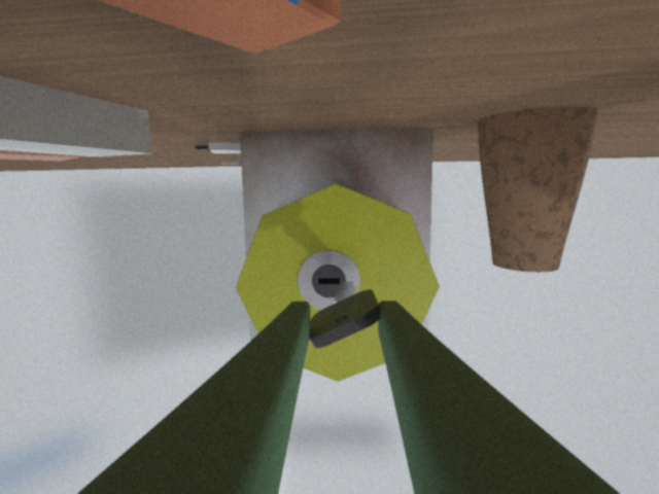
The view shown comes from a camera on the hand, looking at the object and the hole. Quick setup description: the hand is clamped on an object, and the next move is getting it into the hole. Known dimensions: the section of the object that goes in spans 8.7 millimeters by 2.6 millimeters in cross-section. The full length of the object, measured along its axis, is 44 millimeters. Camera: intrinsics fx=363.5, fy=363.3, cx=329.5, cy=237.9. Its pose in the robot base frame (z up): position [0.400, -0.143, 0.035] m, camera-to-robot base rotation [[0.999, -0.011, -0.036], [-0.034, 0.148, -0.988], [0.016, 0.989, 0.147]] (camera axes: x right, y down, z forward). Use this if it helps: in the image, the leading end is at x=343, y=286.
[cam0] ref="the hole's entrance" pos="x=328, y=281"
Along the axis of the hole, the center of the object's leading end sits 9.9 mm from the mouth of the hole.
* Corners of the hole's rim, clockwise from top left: x=318, y=277, x=339, y=277, x=339, y=284, x=318, y=284
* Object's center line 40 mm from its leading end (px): x=344, y=324
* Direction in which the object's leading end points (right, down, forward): [0.03, -0.15, 0.99]
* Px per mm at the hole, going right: 2.4
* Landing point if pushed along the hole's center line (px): x=343, y=279
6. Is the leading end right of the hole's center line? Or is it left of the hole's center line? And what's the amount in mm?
Right, 6.2 mm
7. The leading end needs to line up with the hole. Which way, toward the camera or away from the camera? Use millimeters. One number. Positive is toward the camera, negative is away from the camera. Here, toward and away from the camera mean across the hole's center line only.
-1.2
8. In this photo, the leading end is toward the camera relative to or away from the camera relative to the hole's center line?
Toward
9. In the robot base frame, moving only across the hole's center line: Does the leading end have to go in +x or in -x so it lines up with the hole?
-x
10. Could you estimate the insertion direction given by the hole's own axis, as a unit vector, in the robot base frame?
[0.00, -1.00, 0.00]
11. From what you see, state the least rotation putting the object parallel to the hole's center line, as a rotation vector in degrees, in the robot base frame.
[0, 0, 0]
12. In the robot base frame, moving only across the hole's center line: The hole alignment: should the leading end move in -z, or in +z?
+z
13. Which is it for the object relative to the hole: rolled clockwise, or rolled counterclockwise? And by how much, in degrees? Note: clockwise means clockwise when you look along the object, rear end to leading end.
Counterclockwise, 25.1°
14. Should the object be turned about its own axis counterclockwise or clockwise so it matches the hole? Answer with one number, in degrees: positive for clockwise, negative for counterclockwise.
25.1
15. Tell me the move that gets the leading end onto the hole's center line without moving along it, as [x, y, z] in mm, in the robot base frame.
[-6.3, 0.0, 0.7]
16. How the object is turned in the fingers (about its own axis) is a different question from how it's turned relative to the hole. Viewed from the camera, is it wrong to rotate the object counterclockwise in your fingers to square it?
Yes
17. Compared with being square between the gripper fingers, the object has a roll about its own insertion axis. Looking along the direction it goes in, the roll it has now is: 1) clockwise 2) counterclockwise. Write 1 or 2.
2
